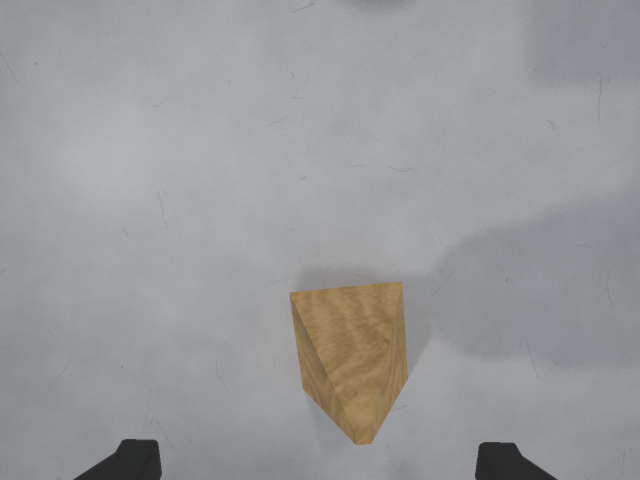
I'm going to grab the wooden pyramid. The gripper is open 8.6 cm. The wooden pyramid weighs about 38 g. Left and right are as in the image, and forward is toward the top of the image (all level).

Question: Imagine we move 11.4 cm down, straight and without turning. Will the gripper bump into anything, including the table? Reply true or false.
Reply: true

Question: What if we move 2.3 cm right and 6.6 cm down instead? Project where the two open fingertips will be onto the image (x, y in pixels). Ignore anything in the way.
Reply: (271, 336) and (479, 337)

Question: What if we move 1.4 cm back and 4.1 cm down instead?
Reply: (202, 403) and (435, 405)

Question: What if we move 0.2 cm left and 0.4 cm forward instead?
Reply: (152, 444) and (470, 446)

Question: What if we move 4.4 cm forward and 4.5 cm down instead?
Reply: (192, 251) and (446, 253)
